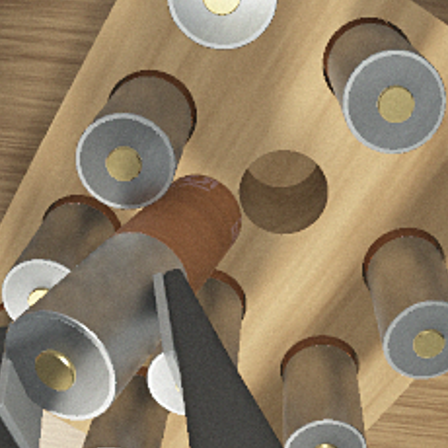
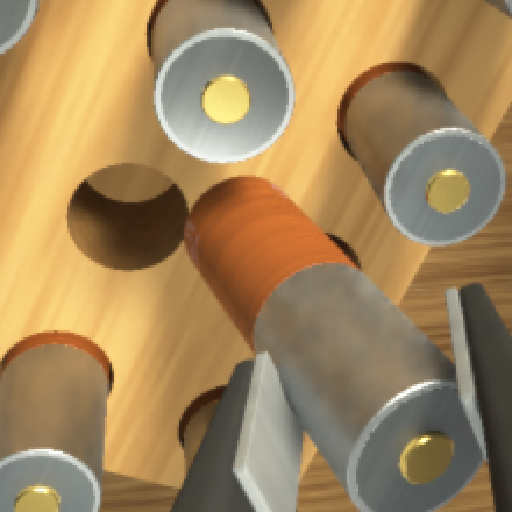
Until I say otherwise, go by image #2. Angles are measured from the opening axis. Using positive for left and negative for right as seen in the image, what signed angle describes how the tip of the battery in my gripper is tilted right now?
14°
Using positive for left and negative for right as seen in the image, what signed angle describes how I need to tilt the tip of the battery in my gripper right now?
-14°
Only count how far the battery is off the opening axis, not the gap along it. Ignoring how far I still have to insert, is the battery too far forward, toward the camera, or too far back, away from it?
It's too far forward.
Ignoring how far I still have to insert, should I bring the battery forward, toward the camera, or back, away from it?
I should bring it back.
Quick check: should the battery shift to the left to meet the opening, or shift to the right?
It should shift to the left.
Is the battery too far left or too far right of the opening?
right
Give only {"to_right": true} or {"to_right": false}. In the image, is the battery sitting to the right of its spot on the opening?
{"to_right": true}
